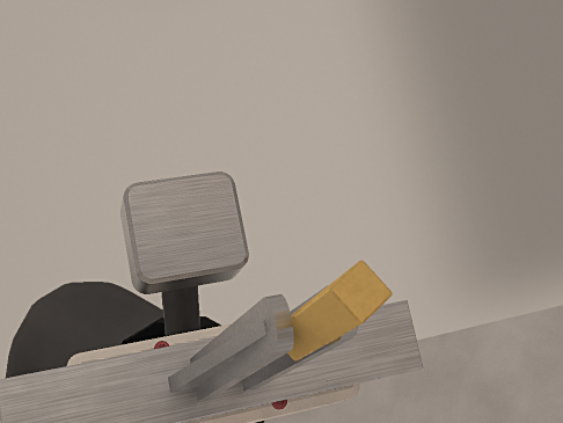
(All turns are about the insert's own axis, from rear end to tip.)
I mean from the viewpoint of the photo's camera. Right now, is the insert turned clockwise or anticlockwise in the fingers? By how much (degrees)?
Anticlockwise, 31 degrees
